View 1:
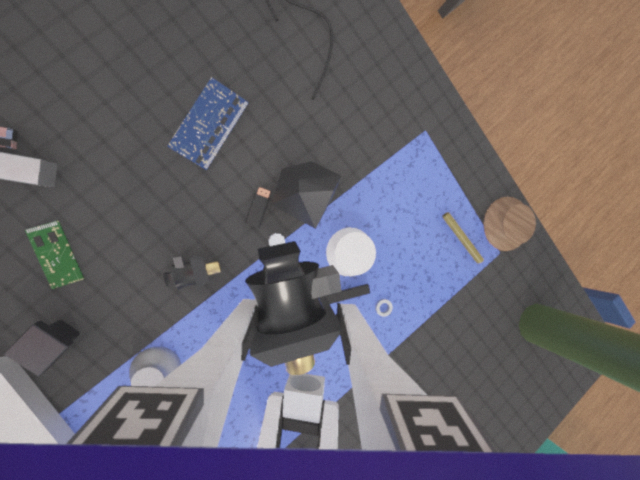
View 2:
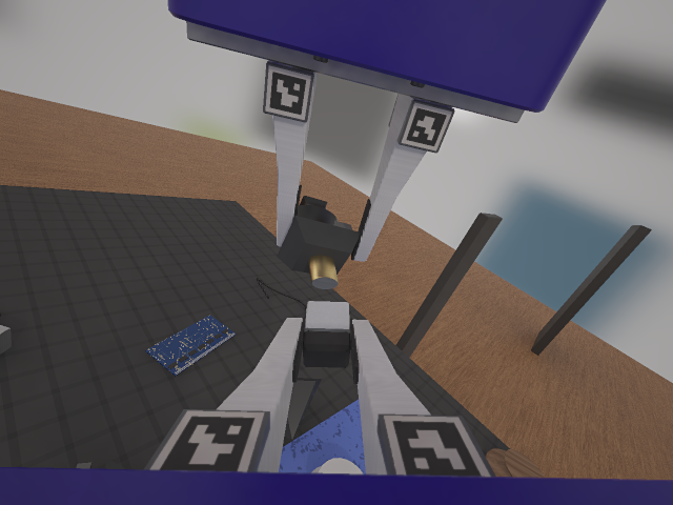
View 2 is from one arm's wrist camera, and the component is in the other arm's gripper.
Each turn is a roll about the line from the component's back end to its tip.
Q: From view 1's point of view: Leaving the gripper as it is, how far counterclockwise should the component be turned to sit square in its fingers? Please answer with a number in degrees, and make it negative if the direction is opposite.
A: -13.0
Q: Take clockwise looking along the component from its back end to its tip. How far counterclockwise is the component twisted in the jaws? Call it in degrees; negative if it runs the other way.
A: 13.0
